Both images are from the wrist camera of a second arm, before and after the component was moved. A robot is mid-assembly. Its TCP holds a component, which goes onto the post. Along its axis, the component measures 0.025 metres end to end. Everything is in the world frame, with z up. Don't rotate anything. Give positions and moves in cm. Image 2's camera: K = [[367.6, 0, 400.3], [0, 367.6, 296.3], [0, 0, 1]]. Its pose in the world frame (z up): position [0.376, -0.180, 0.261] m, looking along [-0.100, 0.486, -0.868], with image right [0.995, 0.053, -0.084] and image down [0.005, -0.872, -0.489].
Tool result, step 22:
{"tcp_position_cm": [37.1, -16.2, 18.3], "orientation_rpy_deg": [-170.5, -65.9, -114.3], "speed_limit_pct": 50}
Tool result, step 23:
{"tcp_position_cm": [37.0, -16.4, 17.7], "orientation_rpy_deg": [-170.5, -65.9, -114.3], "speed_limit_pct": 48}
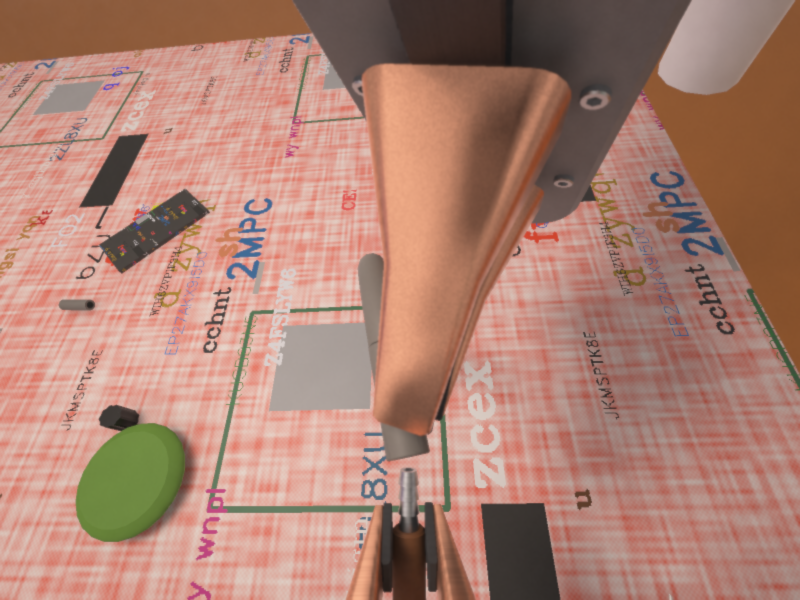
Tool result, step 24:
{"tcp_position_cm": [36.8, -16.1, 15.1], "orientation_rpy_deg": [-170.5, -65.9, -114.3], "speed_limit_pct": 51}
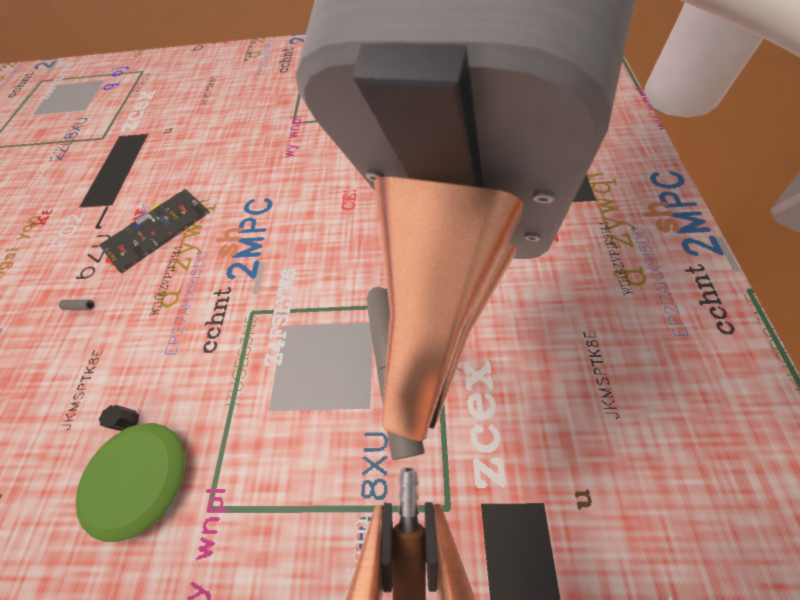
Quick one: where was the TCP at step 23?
[37.0, -16.4, 17.7]
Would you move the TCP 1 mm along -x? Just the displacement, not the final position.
[-0.1, 0.0, 0.0]
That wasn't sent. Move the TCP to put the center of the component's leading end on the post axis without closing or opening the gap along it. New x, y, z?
[36.8, -16.1, 15.1]
